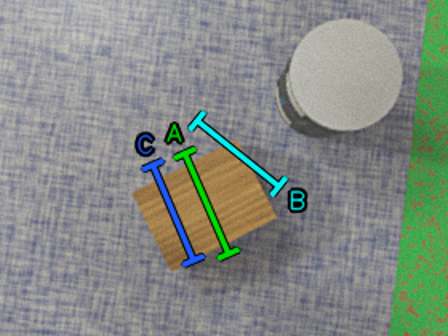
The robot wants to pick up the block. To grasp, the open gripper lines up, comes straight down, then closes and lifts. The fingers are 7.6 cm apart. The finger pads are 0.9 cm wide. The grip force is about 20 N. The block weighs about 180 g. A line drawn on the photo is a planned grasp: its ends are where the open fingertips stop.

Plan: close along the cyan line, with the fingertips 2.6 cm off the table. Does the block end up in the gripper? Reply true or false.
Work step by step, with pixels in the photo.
Open fingertips: (197, 120) and (278, 186)
Way in: clear.
The fingers overlap it by 4.1 cm from their tips.
They meet a corner or a slope.
That's too steep for friction to hold.
Answer: false
